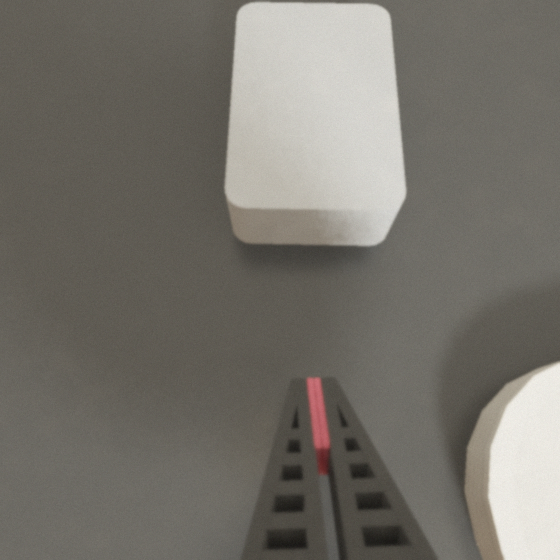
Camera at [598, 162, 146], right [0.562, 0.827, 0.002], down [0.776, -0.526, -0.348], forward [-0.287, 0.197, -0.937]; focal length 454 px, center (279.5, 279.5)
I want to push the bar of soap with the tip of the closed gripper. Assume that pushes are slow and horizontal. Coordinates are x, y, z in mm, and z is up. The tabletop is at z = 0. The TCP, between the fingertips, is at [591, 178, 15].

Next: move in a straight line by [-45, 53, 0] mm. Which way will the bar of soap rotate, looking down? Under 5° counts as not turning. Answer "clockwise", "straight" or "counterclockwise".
counterclockwise

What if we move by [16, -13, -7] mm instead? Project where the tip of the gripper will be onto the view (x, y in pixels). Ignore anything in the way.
[307, 470]

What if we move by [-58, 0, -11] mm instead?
[211, 250]
